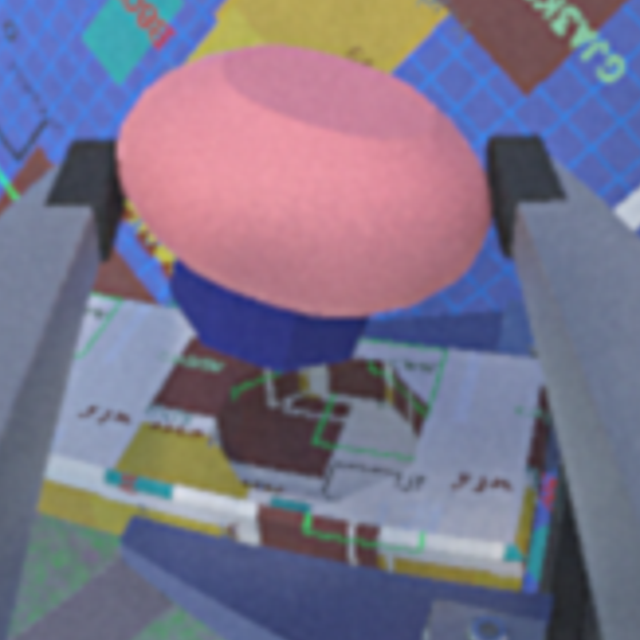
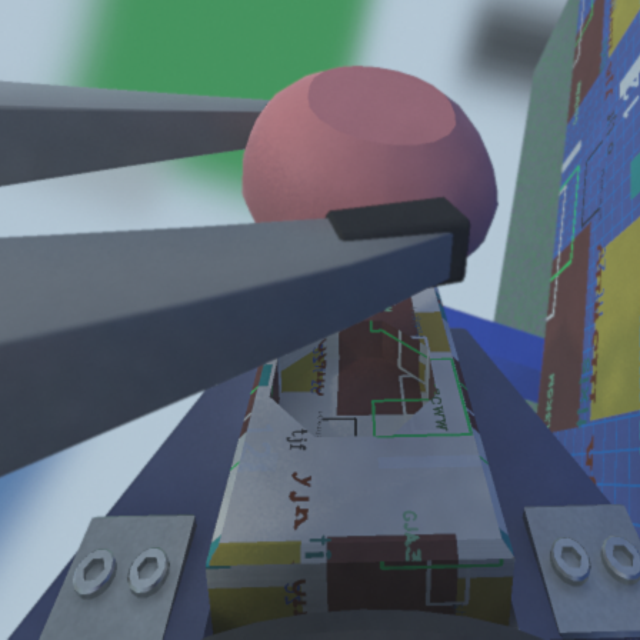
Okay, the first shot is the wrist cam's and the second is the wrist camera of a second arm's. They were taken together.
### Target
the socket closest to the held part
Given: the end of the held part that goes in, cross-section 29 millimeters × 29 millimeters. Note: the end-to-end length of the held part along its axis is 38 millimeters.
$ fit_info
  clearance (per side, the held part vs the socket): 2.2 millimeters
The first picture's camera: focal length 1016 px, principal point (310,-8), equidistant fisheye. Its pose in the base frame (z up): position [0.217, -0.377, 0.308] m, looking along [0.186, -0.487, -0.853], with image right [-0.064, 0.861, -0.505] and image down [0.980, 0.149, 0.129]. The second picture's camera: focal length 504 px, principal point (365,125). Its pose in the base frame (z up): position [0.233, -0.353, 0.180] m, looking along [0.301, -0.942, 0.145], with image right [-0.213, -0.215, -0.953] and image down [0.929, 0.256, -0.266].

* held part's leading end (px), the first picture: (269,310)
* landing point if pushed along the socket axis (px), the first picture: (281,414)
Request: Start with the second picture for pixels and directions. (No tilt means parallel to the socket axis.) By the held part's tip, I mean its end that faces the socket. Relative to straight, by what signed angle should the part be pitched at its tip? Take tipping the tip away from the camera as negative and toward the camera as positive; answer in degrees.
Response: +15°
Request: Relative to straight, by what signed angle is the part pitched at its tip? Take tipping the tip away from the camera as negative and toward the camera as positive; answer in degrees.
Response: -15°
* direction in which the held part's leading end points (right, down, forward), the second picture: [-0.15, 0.86, 0.49]
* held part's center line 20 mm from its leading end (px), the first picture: (299,200)
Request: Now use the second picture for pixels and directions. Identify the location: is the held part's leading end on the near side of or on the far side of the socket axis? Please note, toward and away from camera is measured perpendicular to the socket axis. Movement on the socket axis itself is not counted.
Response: far side
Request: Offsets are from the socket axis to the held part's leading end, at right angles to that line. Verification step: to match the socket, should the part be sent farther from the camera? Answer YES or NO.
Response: NO
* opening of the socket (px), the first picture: (319,420)
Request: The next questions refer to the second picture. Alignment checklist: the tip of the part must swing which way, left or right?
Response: right
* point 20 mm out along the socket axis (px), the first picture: (311,330)
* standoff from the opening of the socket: 22.9 mm
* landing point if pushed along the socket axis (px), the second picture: (353,349)
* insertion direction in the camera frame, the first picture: [0.06, 0.93, 0.37]
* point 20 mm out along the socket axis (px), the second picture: (352,286)
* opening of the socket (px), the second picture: (353,370)
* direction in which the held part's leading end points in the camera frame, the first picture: [-0.23, 0.93, 0.30]
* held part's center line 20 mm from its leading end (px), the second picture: (366,181)
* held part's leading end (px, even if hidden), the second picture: (352,257)
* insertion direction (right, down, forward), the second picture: [0.01, 0.97, 0.25]
